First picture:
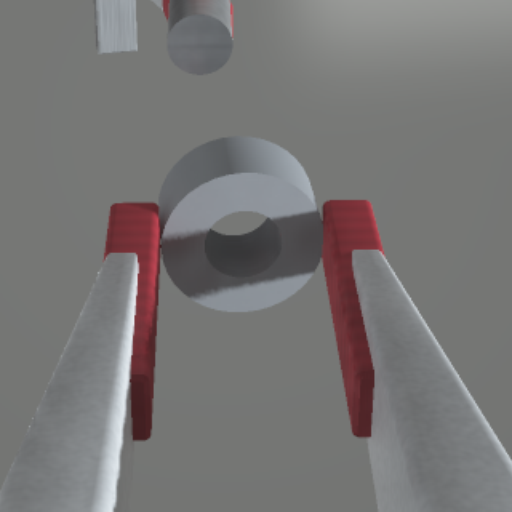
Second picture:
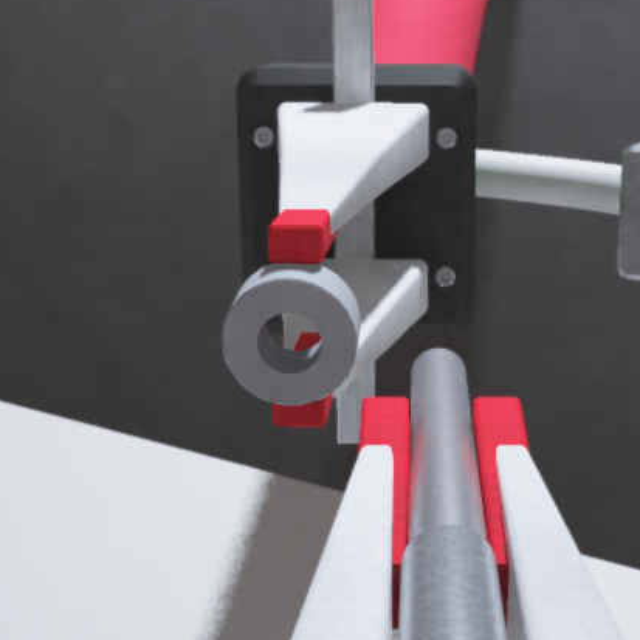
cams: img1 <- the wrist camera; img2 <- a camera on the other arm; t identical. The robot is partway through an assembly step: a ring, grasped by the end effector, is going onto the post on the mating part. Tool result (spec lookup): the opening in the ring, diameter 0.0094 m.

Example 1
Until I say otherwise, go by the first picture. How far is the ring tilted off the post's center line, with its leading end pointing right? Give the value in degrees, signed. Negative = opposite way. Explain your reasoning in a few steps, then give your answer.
Leading end at [235, 204]
10 mm back along its center line: [243, 246]
If it were straight, that would be at [237, 247]
The difference has a component of 6.1 px right
At about 8.34 px/mm, that's 6.1 / 8.34 = 0.7 mm
Its rear end leans asin(0.7 / 10) = 4° that way, so its leading end points left
Final answer: -4

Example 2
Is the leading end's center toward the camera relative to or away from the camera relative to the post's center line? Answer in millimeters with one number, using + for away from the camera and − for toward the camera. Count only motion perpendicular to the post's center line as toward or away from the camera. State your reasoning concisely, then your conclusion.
The first picture: leading end at [235, 204], post at [199, 45]
The second picture: leading end at [289, 343], post at [438, 374]
Let g be the gap along the axis, d the offset away from the first picture's camera, and s the offset to the right in the first picture
s ≈ 3.7 mm
In the first picture it looks 20.2 mm out along the axis: 0.4 g + 0.92 d - 0.03 s = 20.2
In the second picture it looks -21.4 mm across the axis (right is positive): -1.0 d + 0.08 s = -21.4
Solving: g = 0.9 mm, d = 21.7 mm
Final answer: 21.7

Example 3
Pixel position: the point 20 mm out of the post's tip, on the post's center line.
[200, 121]

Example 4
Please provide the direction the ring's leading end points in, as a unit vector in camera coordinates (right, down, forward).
[-0.09, -0.45, 0.89]

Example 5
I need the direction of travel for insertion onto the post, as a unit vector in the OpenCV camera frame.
[-0.02, -0.46, 0.89]

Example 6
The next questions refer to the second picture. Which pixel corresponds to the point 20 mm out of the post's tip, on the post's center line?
[436, 337]

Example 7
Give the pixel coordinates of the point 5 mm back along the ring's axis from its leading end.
[293, 332]

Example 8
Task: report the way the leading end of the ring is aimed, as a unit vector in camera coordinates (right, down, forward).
[-0.02, 0.31, -0.95]

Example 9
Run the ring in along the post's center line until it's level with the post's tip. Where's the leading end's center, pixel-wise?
[288, 345]

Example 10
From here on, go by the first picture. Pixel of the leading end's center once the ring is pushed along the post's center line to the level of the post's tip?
[235, 200]
